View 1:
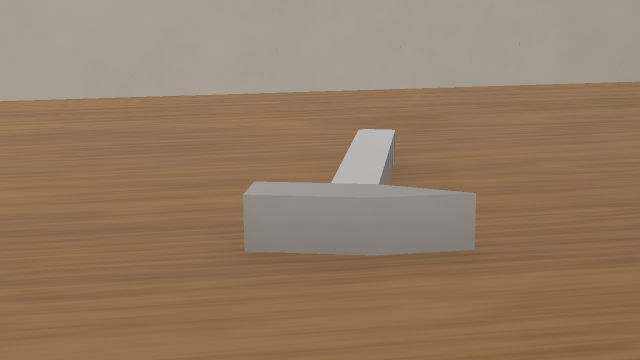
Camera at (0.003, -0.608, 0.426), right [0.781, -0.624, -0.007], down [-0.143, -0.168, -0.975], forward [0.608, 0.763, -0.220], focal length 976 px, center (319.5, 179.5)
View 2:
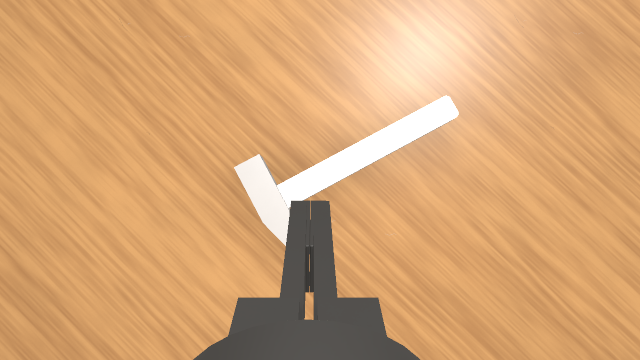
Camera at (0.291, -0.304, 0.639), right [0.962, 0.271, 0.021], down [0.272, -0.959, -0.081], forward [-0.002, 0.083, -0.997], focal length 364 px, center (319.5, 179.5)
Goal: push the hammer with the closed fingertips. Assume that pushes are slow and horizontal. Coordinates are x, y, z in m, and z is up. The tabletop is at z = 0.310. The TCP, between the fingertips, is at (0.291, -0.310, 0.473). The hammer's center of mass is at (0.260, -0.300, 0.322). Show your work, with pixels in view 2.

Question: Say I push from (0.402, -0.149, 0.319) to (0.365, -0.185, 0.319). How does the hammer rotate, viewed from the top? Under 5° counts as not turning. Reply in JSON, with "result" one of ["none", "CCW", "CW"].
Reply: Center of mass: (279, 194)
Path: (476, 78) to (427, 104)
Looking along the push, its line passes 0.009 m right of the center of mass.
The fingertip meets that side 45° from head-on, so it slides along it, and the force ends up near the center of mass.
Answer: {"result": "none"}
